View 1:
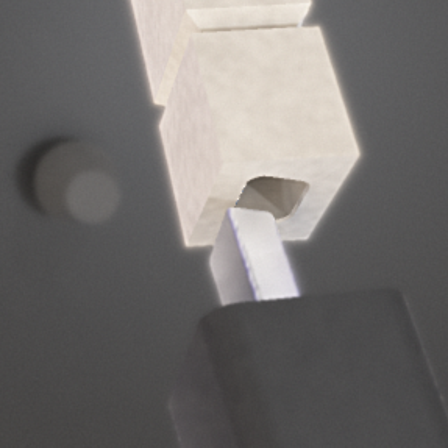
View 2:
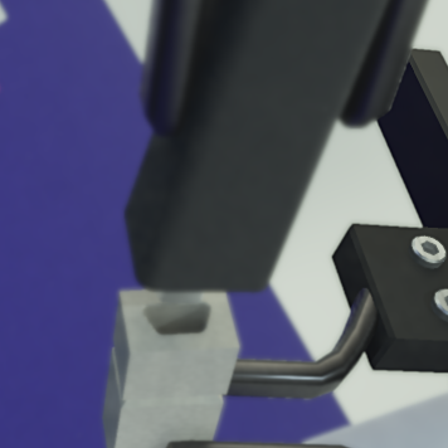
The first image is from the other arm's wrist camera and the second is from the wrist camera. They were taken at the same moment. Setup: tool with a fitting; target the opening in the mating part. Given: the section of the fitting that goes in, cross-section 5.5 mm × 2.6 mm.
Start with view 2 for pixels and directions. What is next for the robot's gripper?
Tilt the fitting's tail end 6 degrees left, pivoting on its tip. Shift the fitting 0.5 mm right and 1.8 mm towards the camera. Then guide it straight in.
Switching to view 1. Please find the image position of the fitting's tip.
(240, 232)
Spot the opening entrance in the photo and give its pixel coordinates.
(268, 203)
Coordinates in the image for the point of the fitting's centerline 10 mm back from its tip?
(301, 416)
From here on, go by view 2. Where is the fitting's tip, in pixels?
(177, 291)
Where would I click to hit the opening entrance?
(178, 318)
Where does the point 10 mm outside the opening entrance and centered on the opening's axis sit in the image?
(193, 248)
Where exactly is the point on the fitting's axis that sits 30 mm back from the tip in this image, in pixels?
(273, 42)
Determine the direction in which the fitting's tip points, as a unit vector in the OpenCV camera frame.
[-0.10, 0.65, 0.75]
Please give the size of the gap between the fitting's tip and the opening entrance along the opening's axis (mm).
1.6 mm
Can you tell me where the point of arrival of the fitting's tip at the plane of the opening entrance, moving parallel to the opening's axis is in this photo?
(175, 302)
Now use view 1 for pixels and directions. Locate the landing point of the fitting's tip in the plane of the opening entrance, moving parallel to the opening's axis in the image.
(234, 205)
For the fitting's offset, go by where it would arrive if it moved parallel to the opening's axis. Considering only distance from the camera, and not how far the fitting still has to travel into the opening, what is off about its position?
It is too close to the camera
